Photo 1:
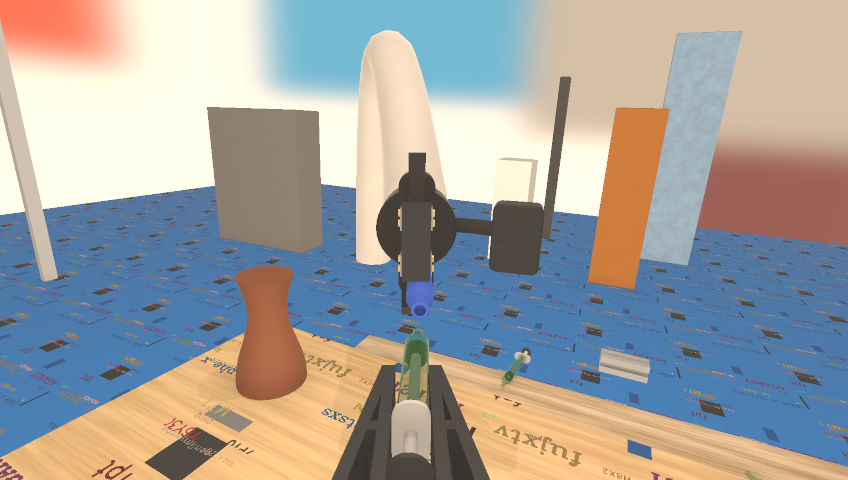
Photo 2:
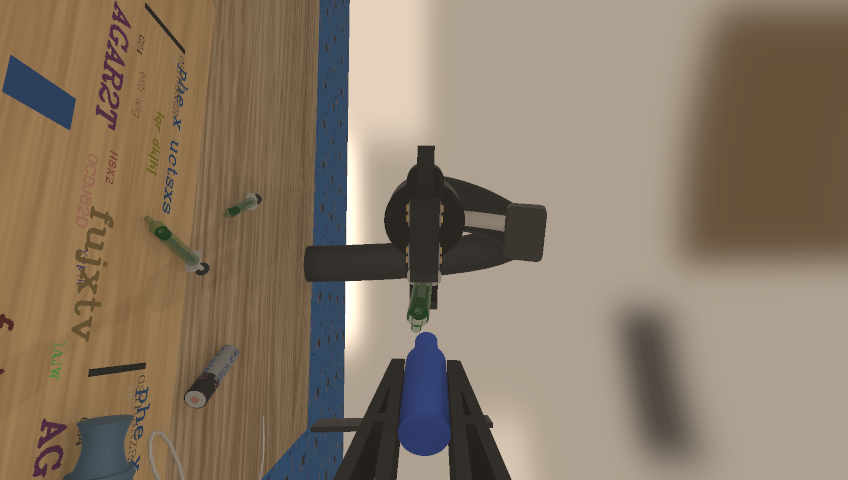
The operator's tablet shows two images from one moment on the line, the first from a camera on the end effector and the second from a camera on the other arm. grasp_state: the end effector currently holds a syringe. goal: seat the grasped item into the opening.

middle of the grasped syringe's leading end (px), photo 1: (417, 331)
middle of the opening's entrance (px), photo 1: (419, 310)
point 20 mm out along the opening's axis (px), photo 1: (420, 330)
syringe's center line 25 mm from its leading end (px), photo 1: (415, 359)
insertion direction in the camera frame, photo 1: [-0.01, -0.24, 0.97]
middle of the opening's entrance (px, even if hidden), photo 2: (426, 341)
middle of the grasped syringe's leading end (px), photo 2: (416, 328)
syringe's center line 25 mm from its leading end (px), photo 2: (419, 304)
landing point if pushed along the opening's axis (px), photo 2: (414, 343)
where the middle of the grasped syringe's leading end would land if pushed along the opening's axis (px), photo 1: (417, 319)
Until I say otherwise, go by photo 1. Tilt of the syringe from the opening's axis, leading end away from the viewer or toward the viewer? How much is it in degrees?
2.0° away
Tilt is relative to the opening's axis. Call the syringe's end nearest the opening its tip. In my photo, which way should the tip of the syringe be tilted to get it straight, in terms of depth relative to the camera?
Toward the camera
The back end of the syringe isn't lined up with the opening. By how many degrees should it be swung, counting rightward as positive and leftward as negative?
+1.5°
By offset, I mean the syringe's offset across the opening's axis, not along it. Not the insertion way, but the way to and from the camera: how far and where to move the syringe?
4 mm closer to the camera
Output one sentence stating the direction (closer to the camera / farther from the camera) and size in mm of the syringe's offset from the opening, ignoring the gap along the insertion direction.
The syringe is 4 mm farther from the camera.
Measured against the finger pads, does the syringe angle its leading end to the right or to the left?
right
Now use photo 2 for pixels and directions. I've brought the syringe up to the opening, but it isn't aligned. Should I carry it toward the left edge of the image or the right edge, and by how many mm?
The right edge, 4 mm
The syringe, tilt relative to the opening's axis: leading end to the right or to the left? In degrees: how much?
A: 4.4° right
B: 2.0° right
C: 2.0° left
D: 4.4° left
C
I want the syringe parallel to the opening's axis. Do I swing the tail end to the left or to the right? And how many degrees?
2.0° left
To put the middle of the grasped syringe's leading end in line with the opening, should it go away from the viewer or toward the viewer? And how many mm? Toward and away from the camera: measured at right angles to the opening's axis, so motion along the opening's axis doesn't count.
1 mm toward
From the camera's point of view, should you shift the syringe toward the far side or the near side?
The near side
